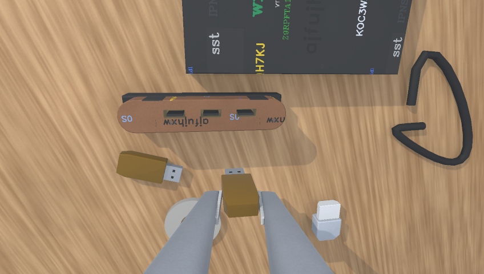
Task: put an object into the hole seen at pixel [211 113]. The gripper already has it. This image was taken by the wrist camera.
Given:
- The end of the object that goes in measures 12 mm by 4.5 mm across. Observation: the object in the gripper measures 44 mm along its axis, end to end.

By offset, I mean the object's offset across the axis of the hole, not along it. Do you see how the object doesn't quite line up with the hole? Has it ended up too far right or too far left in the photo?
It's ended up too far right.

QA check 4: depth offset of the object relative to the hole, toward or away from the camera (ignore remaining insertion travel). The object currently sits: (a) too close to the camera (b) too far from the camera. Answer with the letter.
b

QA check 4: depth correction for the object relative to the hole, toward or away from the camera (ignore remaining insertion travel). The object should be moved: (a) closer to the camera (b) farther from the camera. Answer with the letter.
a
